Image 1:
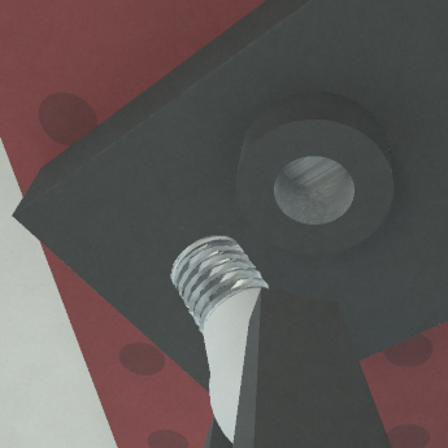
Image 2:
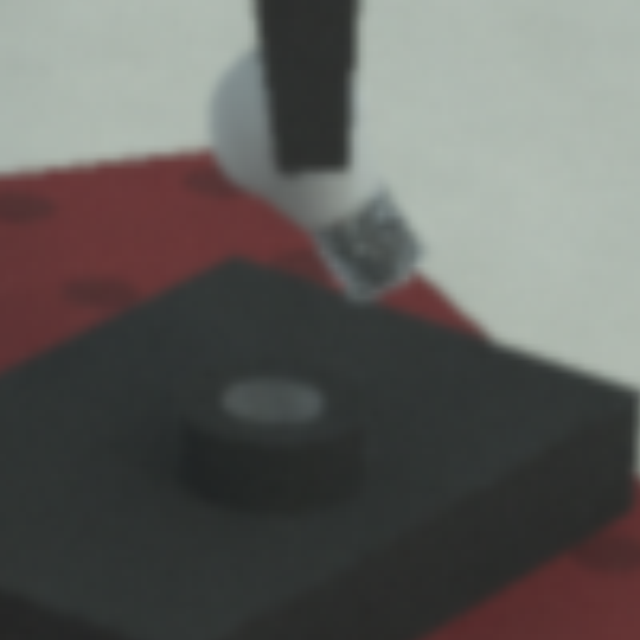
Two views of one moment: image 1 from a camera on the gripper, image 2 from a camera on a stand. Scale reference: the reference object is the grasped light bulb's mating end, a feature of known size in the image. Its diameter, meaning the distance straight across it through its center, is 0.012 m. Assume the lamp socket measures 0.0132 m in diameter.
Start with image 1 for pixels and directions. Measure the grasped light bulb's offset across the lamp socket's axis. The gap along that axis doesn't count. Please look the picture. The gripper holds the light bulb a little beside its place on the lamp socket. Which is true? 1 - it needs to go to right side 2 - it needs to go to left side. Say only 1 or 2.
1
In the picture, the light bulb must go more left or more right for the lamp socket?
More right
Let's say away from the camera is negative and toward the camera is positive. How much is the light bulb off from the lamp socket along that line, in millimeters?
-6 mm
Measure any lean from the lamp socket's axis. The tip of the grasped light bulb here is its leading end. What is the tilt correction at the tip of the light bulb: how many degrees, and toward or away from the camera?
9° away from the camera
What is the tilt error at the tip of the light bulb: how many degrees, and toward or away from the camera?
9° toward the camera
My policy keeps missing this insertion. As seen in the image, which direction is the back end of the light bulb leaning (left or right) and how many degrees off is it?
Right, 34 degrees
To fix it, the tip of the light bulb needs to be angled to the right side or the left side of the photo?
It needs to be angled to the right side.
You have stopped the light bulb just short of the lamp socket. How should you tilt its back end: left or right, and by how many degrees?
Left, 34°
